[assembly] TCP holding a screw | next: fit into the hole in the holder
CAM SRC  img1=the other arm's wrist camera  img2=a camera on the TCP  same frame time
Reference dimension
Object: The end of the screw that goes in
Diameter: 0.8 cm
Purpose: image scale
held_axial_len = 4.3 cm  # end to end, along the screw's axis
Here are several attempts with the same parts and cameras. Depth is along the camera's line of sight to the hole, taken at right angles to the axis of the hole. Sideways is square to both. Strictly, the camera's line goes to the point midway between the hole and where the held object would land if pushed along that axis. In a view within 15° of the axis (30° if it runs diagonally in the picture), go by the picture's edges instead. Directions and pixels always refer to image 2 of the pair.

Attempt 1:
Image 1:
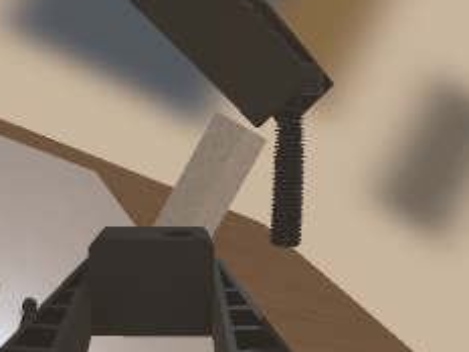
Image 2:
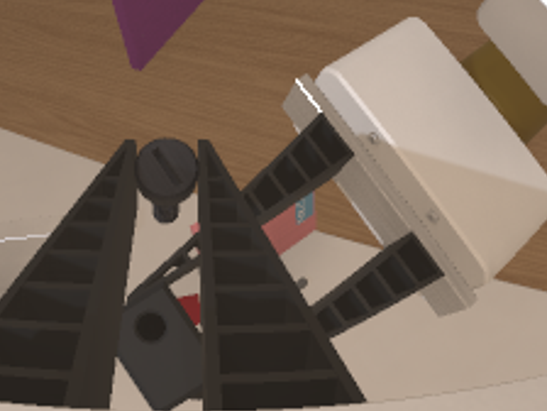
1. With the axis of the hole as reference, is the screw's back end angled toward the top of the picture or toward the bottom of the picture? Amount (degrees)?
up, 2°
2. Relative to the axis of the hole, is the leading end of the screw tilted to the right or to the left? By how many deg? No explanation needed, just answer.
left, 3°
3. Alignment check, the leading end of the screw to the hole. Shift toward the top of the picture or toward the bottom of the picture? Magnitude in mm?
down, 34 mm
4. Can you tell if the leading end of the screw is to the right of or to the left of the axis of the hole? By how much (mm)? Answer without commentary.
right, 4 mm
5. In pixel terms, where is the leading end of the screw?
[165, 211]

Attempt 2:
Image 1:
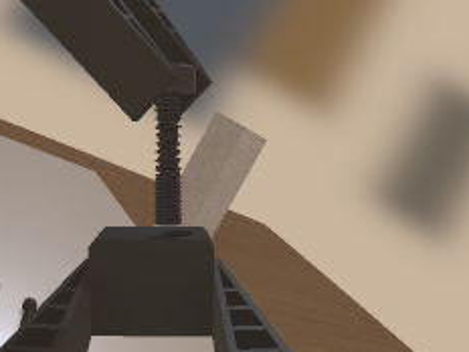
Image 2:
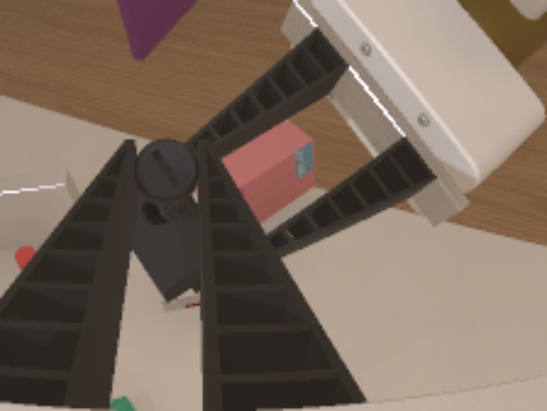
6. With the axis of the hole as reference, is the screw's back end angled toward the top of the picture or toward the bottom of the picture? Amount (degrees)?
0°
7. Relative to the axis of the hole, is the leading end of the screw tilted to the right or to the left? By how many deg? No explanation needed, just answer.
0°
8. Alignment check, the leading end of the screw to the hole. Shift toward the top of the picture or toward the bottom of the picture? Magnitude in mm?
0 mm
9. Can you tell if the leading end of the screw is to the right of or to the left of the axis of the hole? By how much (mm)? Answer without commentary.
right, 4 mm
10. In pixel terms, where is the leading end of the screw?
[171, 207]

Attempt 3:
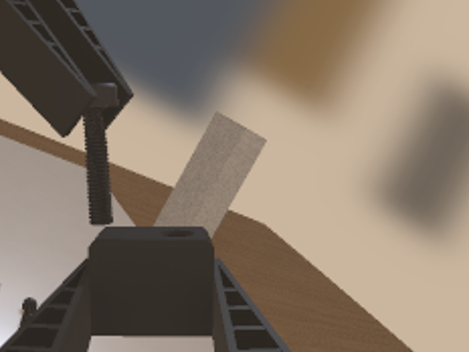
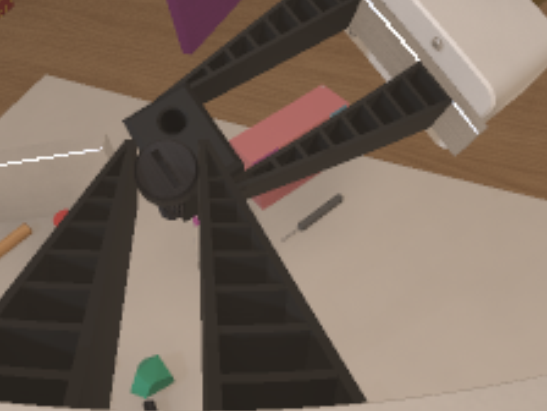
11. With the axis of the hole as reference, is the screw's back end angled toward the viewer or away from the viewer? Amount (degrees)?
toward, 2°
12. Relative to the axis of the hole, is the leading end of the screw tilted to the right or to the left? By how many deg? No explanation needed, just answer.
left, 4°
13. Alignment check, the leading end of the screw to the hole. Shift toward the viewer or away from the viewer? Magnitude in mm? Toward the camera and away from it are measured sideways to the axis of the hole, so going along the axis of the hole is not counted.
away, 26 mm
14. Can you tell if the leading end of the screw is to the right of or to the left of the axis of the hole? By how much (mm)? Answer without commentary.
left, 10 mm
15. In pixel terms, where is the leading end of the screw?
[171, 207]

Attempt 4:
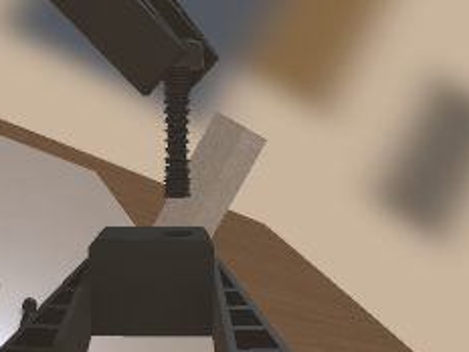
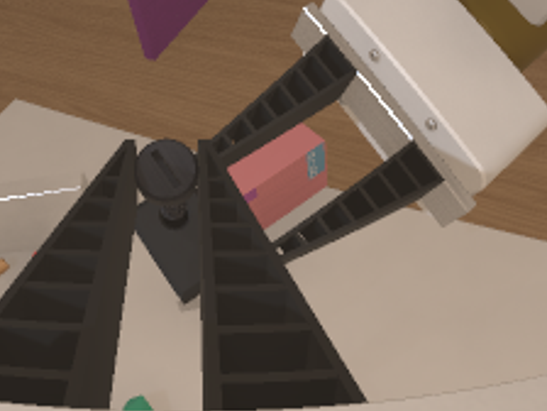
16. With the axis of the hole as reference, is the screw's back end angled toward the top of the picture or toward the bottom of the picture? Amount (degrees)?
0°
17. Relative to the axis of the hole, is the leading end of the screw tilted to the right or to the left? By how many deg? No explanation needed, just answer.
0°
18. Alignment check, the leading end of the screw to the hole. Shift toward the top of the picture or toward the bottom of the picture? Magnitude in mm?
0 mm
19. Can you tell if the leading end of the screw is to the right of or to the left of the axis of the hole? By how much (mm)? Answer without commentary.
0 mm
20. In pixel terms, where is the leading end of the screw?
[173, 207]

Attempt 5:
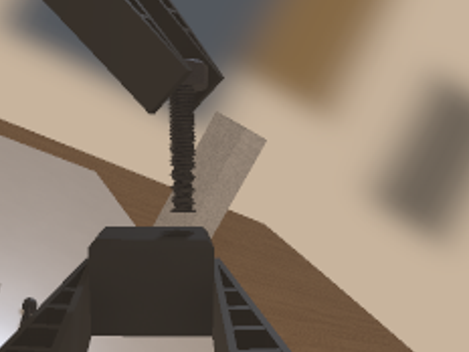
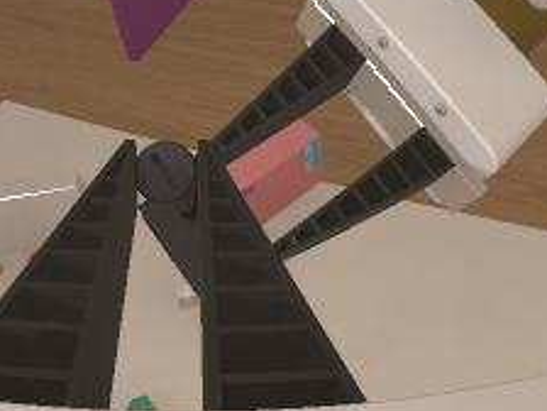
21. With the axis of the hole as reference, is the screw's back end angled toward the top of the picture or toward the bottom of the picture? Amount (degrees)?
down, 4°
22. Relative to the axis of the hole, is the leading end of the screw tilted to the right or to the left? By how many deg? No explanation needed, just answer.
right, 5°
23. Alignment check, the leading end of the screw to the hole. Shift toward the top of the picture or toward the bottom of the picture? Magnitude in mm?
0 mm
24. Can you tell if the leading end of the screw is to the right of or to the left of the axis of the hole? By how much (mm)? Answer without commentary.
left, 3 mm
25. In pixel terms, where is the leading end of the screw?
[182, 199]
